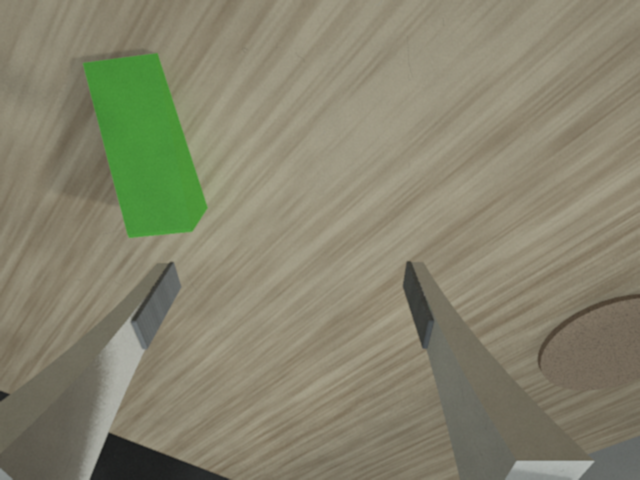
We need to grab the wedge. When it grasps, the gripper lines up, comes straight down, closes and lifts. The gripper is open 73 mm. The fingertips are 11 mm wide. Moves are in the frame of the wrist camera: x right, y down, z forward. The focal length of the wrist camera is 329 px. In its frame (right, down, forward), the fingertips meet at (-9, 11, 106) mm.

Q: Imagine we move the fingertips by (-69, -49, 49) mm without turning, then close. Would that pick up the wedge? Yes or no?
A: Yes

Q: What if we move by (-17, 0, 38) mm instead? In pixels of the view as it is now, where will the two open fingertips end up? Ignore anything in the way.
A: (177, 265) and (343, 264)

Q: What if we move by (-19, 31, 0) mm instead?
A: (118, 371) and (343, 370)
